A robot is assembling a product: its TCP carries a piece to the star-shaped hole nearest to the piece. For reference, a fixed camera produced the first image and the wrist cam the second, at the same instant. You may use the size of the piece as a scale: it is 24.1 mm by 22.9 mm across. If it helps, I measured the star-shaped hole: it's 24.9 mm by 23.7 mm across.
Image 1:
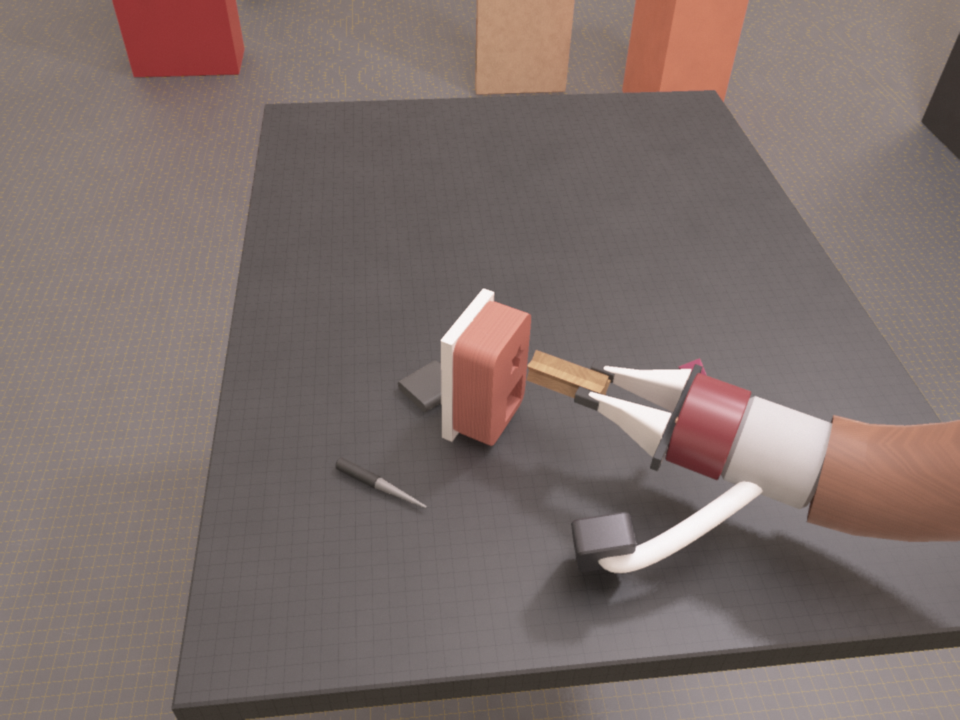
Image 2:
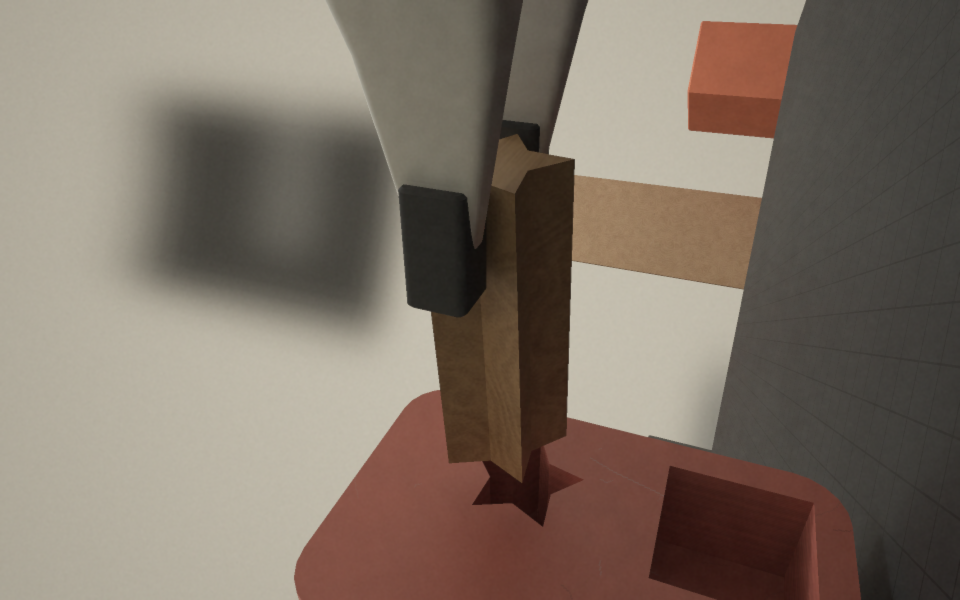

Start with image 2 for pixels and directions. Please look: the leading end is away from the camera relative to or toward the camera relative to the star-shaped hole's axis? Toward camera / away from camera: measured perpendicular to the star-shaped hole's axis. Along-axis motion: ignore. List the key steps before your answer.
Image 2: leading end at [503, 435], star-shaped hole at [523, 477]
Image 1: leading end at [532, 364], star-shaped hole at [517, 359]
Let g be the gap along the axis, d the offset away from image 2's camera, and s the offset to the right in image 2
s ≈ -4.2 mm
In image 2 it looks 8.1 mm out along the axis: 0.66 g + 0.75 d + 0.02 s = 8.1
In image 1 it looks 12.5 mm out along the axis: 0.96 g + 0.12 d + 0.25 s = 12.5
Solving: g = 14.3 mm, d = -1.7 mm
So: Toward
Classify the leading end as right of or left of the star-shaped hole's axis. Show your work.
Leading end at [503, 435], star-shaped hole at [523, 477]
Gap along the axis ≈ 14.4 mm
Pushed straight in, it lands at [503, 484]
Its miss has a component of 19.7 px left
Scale that way ≈ 4.66 px/mm
Offset = 19.7 / 4.66 = 4.2 mm
So: Left
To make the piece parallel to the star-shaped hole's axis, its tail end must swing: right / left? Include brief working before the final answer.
Leading end at [503, 435]
50 mm back along its center line: [492, 208]
If it were straight, that would be at [502, 206]
The difference has a component of 9.7 px left
At about 6.36 px/mm, that's 9.7 / 6.36 = 1.5 mm
Its tail end leans asin(1.5 / 50) = 2° that way, so its leading end points right
So: Right
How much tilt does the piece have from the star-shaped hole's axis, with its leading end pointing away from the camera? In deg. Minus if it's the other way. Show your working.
If it were straight, the piece would be seen about 45° from end-on
It's seen about 44° from end-on
Its tail end leans 45 - 44 = 1° toward the camera, so its leading end points away from the camera
So: 1
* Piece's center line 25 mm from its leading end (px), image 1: [563, 376]
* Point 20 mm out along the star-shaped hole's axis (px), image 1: [541, 368]
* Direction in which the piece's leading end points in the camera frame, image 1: [-0.88, -0.33, 0.35]
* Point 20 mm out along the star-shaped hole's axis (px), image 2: [524, 408]
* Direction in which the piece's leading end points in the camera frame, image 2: [0.05, 0.83, 0.56]
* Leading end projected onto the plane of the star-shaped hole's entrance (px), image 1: [515, 358]
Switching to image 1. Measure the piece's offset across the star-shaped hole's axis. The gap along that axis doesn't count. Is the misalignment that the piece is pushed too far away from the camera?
No
